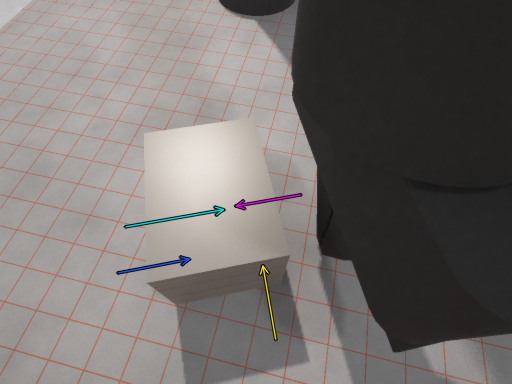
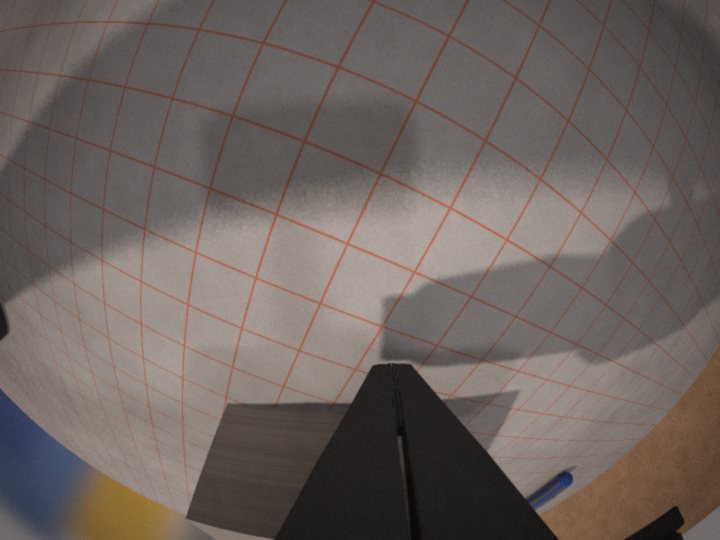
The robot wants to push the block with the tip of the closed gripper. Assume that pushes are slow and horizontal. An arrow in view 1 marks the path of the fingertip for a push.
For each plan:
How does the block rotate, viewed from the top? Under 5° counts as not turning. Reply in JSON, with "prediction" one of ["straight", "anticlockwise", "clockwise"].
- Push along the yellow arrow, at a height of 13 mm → {"prediction": "anticlockwise"}
